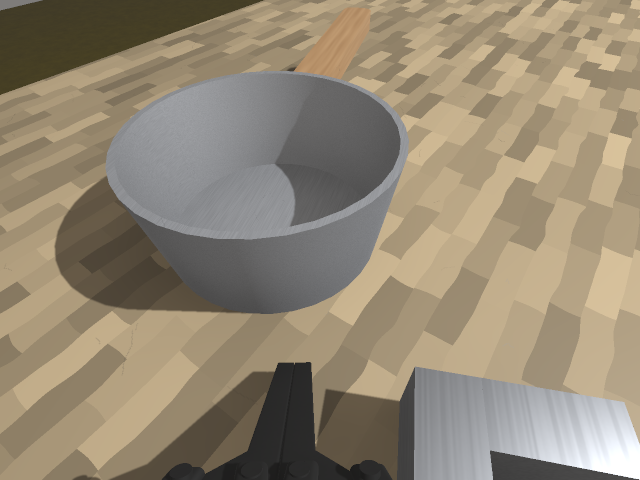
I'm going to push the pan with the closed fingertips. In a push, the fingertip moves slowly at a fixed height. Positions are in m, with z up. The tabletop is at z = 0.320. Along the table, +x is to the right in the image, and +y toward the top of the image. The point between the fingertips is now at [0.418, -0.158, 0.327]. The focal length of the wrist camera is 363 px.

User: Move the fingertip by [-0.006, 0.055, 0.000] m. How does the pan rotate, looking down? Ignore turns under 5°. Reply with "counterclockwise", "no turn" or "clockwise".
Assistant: no turn
